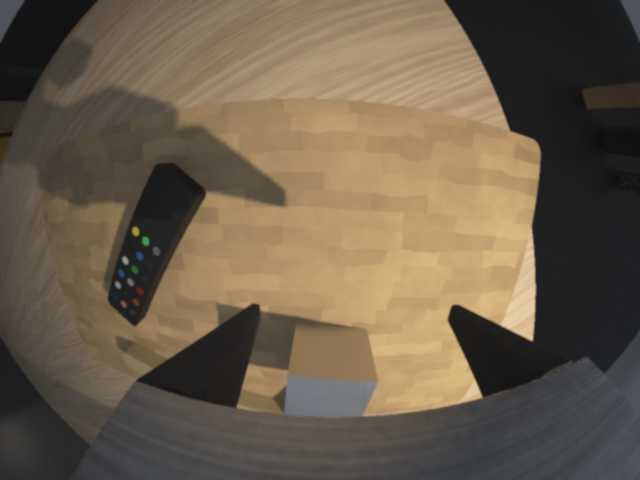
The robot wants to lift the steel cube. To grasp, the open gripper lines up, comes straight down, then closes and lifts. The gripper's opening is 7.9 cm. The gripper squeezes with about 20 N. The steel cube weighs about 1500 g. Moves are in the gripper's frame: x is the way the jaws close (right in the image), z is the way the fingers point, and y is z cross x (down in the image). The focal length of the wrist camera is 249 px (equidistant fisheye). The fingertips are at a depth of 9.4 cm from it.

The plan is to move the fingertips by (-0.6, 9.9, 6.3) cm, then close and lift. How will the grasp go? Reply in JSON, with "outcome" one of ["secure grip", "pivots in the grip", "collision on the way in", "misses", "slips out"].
{"outcome": "secure grip"}

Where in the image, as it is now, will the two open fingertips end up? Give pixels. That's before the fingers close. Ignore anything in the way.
(282, 367) and (378, 368)

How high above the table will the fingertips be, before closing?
1.8 cm
